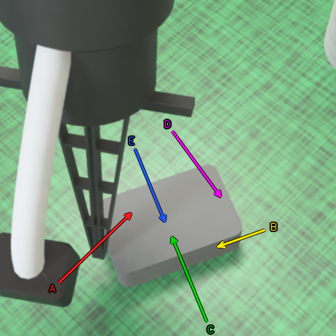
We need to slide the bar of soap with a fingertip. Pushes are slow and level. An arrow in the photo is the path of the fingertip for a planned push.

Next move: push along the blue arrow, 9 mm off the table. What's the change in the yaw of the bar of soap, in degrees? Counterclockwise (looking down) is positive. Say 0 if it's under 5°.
0

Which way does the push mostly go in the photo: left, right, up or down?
down
